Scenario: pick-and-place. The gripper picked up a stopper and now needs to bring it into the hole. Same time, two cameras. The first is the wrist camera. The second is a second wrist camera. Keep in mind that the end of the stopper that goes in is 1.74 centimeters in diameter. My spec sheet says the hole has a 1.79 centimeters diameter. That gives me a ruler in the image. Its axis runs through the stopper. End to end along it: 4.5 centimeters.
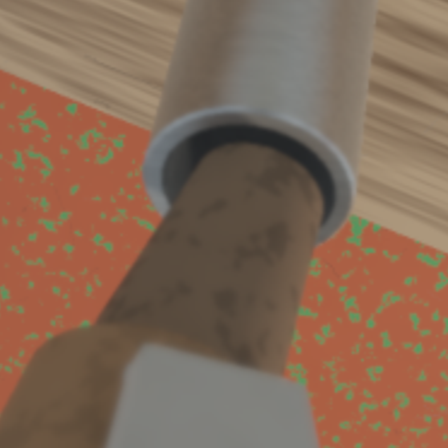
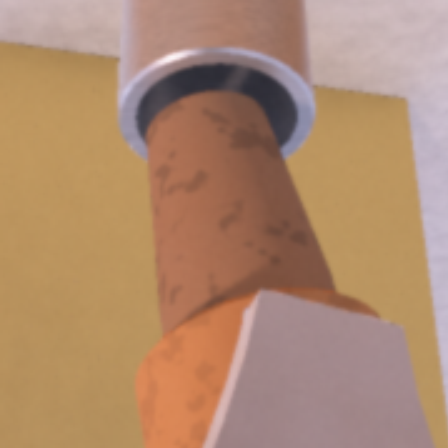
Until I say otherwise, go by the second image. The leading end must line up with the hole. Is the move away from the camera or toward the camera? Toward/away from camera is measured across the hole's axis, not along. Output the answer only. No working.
Toward
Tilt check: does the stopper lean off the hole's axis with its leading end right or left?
Left
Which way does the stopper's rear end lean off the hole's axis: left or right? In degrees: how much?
9.5° right
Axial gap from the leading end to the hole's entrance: 1 mm
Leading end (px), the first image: (258,195)
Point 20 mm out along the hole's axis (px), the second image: (221,267)
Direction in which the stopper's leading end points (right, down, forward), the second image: [-0.27, -0.74, 0.62]
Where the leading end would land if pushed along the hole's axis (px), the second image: (207,123)
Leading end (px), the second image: (207,131)
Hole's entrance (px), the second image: (217,119)
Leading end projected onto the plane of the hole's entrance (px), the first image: (259,186)
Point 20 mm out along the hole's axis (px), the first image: (218,345)
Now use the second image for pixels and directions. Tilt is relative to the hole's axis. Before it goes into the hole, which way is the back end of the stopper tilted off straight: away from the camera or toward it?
The back end is tilted 1.8° away from the camera.
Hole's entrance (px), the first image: (248,188)
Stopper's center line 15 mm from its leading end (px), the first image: (211,302)
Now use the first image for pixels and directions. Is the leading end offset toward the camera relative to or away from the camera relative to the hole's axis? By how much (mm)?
1 mm toward
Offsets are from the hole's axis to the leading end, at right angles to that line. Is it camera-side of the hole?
Yes.
